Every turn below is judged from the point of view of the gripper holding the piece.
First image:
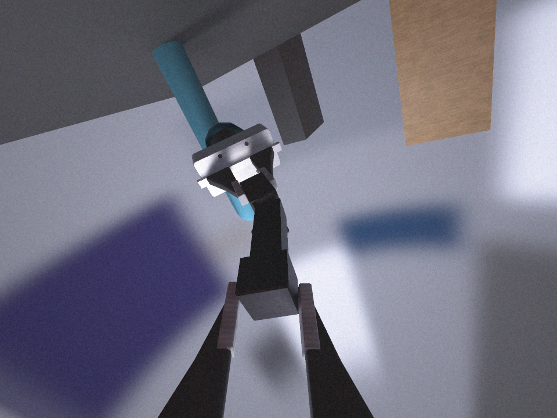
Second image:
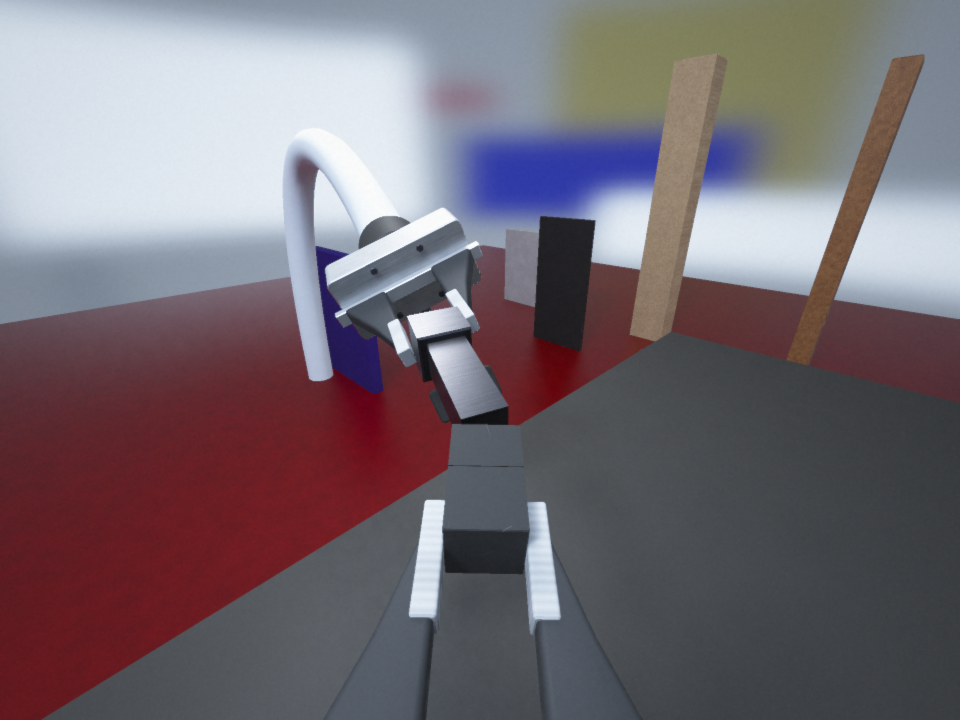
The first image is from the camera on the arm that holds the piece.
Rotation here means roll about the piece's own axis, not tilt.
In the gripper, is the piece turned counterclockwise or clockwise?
Counterclockwise
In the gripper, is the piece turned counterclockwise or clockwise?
Counterclockwise
